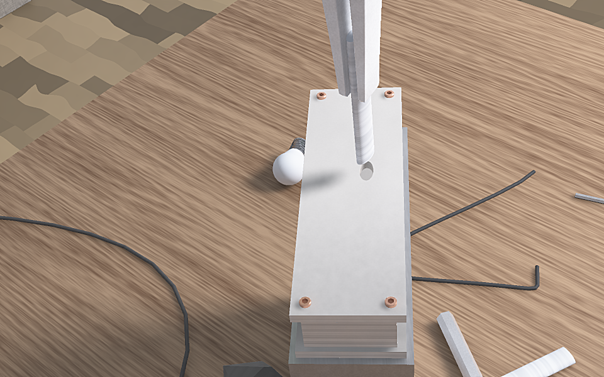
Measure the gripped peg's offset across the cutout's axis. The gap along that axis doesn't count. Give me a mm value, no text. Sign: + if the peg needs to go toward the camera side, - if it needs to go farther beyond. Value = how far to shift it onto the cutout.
-1.3
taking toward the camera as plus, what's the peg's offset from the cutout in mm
+1.3 mm
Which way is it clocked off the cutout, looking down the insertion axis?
Clockwise
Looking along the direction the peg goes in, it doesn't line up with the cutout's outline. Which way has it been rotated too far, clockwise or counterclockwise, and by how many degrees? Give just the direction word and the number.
clockwise 28.5
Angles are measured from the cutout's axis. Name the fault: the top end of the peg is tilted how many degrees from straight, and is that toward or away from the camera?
2.3 degrees toward the camera
